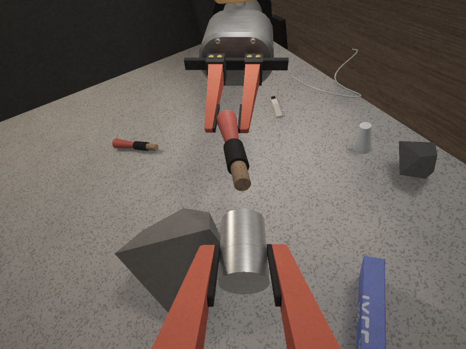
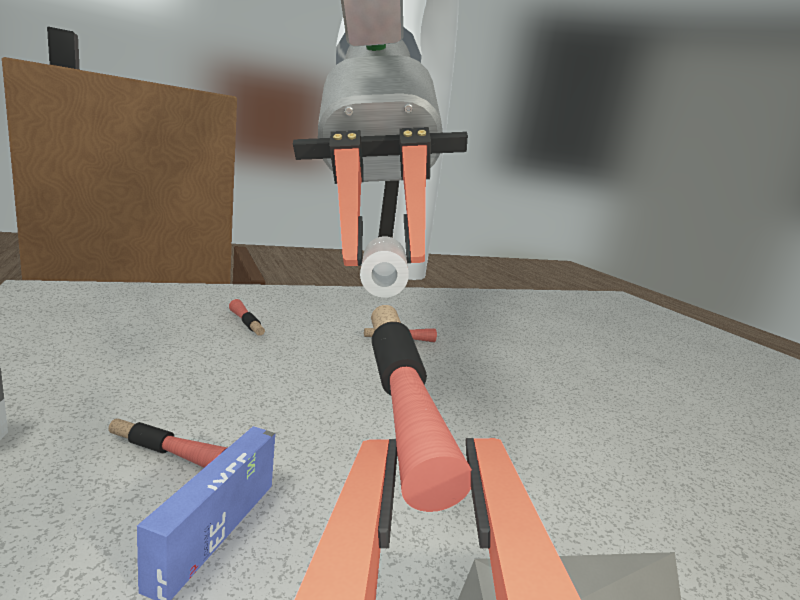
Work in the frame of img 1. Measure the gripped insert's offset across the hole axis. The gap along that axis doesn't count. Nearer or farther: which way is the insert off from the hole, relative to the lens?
Farther
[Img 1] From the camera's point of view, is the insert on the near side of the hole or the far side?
The far side.
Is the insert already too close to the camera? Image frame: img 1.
No
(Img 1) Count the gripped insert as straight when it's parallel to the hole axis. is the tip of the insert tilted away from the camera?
no
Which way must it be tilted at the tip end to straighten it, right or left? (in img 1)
left
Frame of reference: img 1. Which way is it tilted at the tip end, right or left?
right
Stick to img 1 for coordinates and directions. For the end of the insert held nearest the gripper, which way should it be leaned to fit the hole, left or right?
right
